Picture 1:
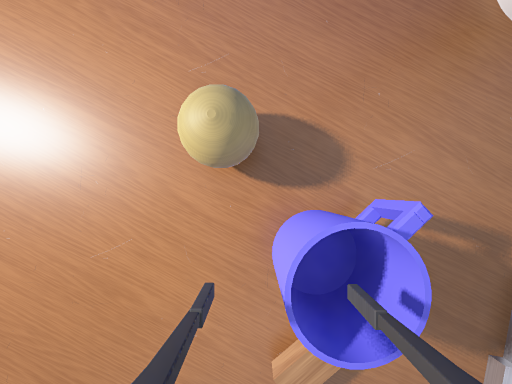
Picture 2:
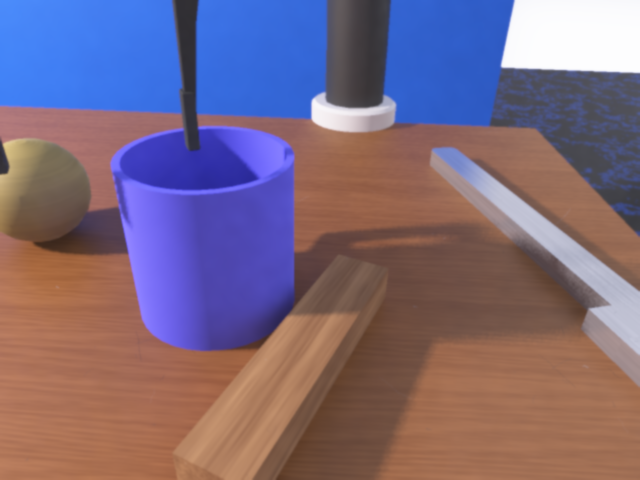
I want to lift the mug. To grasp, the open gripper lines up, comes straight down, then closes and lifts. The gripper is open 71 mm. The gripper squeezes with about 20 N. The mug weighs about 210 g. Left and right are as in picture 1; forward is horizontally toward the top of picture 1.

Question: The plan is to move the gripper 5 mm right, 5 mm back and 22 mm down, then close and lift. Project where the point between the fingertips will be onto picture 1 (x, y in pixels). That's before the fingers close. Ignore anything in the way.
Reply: [284, 282]

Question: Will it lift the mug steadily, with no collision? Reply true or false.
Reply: true
